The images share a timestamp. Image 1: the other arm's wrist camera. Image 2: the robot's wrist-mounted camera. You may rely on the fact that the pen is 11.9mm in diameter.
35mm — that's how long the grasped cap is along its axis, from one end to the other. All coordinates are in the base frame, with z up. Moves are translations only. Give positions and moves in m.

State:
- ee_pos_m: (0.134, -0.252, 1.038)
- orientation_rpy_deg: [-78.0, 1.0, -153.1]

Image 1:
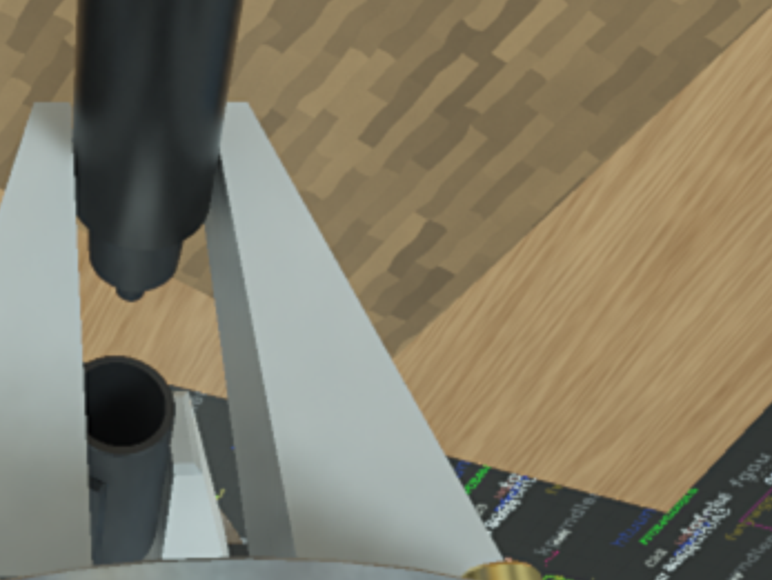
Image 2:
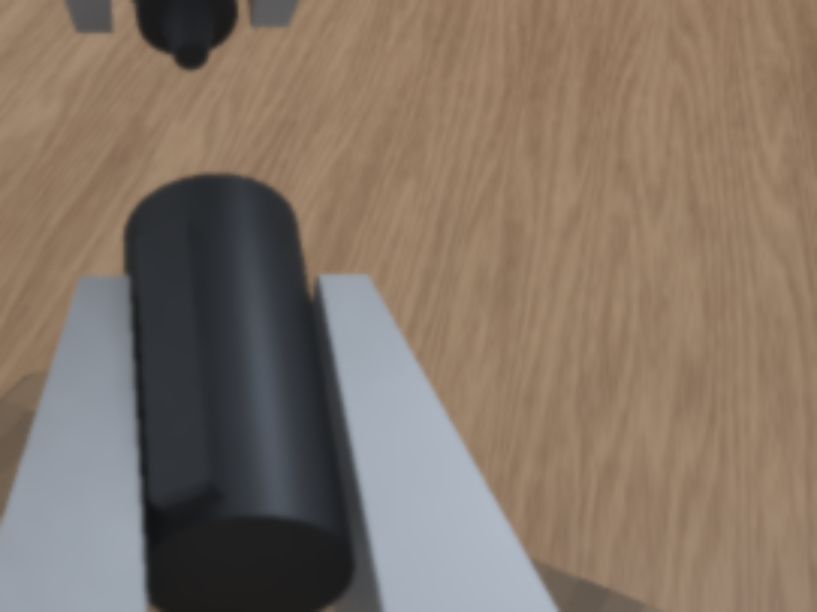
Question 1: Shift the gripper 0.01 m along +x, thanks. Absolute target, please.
(0.144, -0.252, 1.038)
